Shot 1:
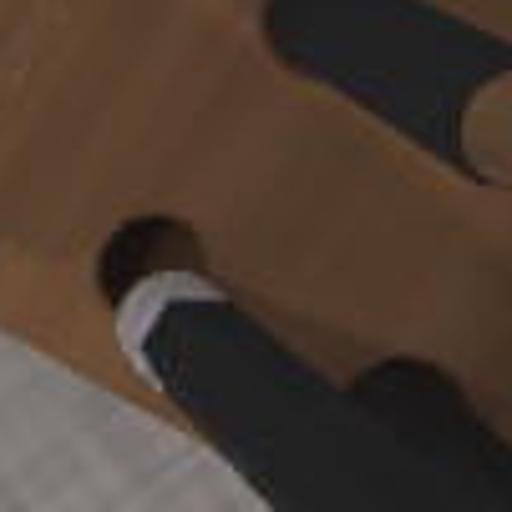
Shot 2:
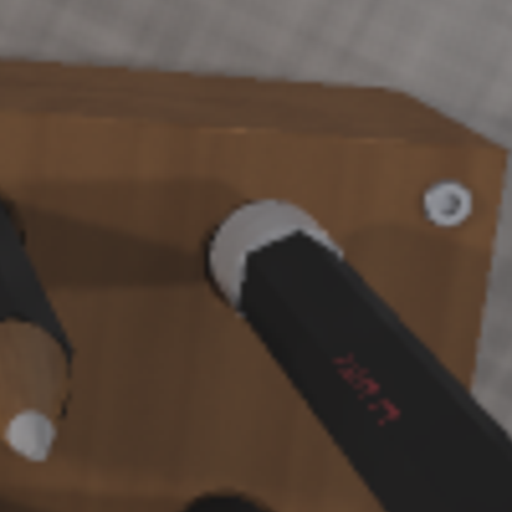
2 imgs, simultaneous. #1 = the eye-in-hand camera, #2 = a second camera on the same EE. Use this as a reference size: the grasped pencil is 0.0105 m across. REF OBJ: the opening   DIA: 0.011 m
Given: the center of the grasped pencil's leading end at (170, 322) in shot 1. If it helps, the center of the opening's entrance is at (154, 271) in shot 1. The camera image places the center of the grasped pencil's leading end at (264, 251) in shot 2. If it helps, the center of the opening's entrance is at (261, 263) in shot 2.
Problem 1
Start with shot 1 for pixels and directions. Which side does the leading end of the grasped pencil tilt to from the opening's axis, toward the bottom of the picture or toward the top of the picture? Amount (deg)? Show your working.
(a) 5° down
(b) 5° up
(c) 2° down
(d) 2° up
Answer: Leading end at (170, 322)
50 mm back along its center line: (313, 456)
If it were straight, that would be at (309, 507)
The difference has a component of 50.5 px toward the top of the picture
At about 12.34 px/mm, that's 50.5 / 12.34 = 4.1 mm
Its back end leans asin(4.1 / 50) = 5° that way, so its leading end points toward the bottom of the picture
Answer: a
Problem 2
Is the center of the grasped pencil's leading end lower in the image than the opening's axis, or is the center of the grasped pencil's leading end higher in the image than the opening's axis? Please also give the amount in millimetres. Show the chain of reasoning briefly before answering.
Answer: Leading end at (170, 322), opening at (154, 271)
Gap along the axis ≈ 7.6 mm
Pushed straight in, it lands at (153, 300)
Its miss has a component of 29.5 px toward the bottom of the picture
Scale that way ≈ 9.62 px/mm
Offset = 29.5 / 9.62 = 3.1 mm
Answer: 3.1 mm lower
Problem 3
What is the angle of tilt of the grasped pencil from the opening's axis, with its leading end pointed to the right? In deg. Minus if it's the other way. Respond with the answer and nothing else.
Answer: 0
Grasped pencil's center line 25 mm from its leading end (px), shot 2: (332, 334)
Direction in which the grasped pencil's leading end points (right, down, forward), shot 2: [-0.01, -0.30, 0.95]
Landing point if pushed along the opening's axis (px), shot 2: (248, 235)
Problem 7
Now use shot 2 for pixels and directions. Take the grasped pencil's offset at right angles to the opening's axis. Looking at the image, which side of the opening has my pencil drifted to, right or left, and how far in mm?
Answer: Left, 1.4 mm
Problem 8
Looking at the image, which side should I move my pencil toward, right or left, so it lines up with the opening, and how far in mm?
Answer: Right, 1.4 mm
